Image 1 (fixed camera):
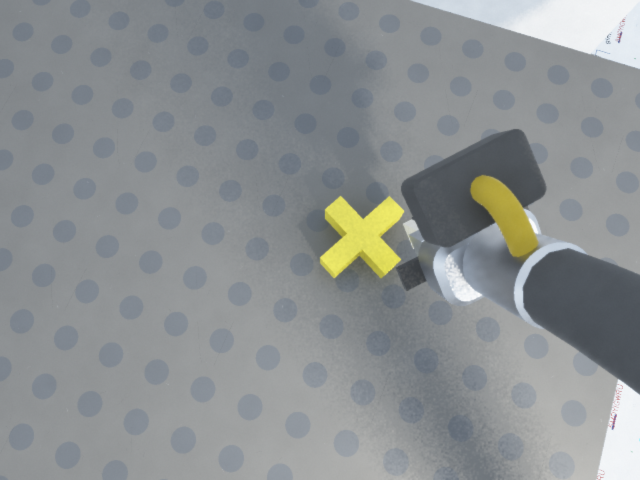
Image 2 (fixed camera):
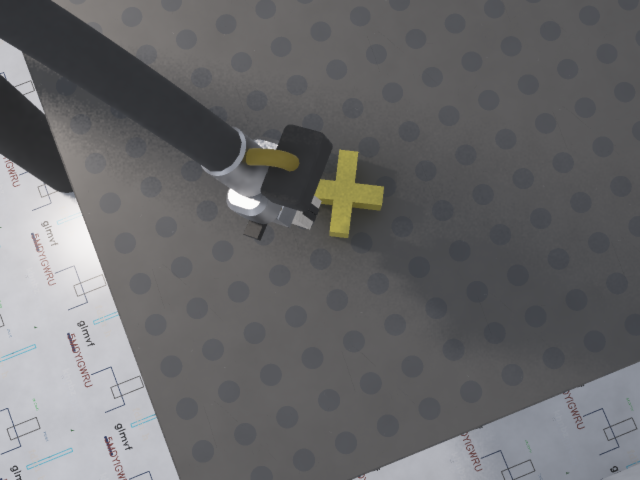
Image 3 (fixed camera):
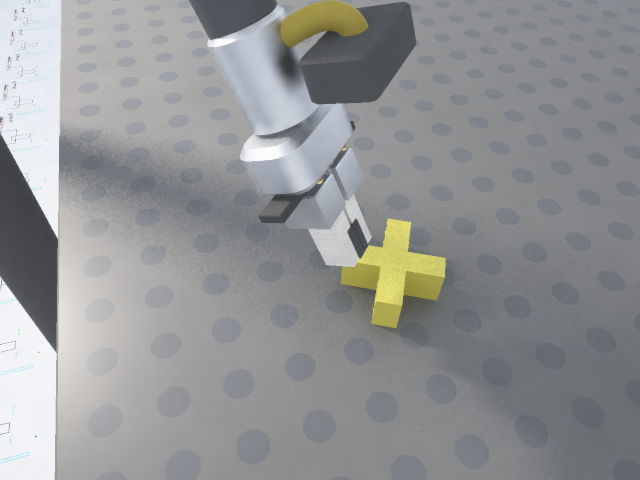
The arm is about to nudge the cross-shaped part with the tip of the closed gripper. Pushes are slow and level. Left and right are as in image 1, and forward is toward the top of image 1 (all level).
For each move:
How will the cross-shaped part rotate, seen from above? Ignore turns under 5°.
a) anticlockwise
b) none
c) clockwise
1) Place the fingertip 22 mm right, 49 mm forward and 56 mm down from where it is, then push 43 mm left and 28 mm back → b
